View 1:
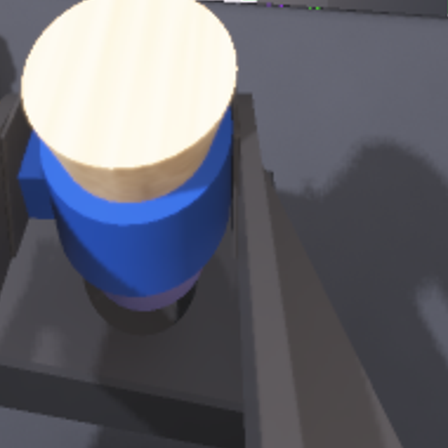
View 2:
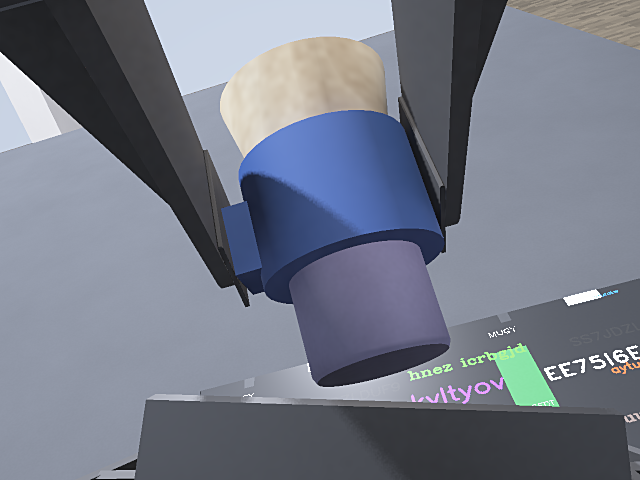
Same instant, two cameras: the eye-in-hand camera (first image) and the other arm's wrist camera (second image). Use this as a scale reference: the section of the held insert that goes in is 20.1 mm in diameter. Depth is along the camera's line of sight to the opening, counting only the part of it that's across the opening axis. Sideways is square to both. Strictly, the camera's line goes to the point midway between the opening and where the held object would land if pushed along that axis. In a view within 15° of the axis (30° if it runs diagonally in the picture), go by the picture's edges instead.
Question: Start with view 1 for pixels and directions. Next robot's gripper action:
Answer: Tilt the held insert's rear end 15.4° right and 8.1° away from the camera, pivoting on its tip. Then slide it straight in.
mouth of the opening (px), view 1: [141, 263]
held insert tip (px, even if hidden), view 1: [149, 244]
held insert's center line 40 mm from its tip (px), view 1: [134, 95]
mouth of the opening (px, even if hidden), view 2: [385, 418]
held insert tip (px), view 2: [383, 366]
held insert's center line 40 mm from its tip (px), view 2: [312, 126]
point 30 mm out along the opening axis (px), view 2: [387, 215]
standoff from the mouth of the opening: 7 mm
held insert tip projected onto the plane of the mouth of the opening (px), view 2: [382, 417]
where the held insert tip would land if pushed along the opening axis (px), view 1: [139, 264]
